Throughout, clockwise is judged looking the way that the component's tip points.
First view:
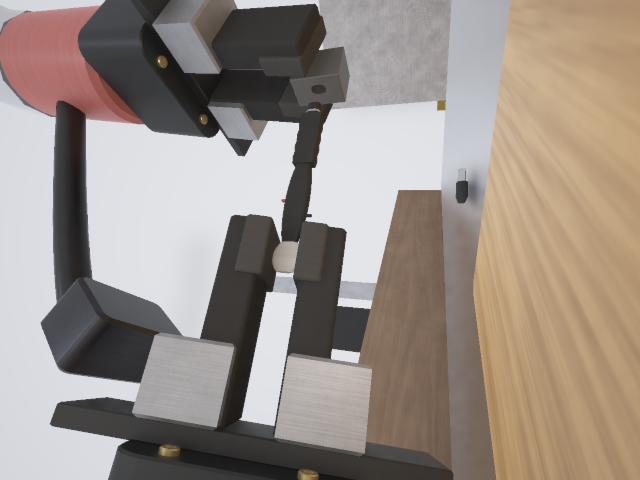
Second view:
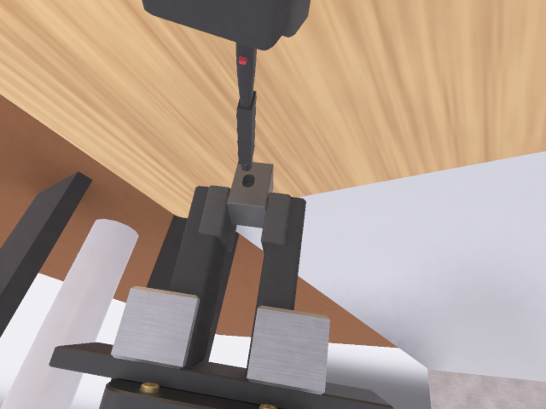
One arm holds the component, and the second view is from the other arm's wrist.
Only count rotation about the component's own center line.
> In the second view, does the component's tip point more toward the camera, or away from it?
away
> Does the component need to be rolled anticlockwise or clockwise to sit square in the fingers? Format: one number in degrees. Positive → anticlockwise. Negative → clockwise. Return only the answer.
-16.7
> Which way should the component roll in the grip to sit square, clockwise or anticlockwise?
clockwise
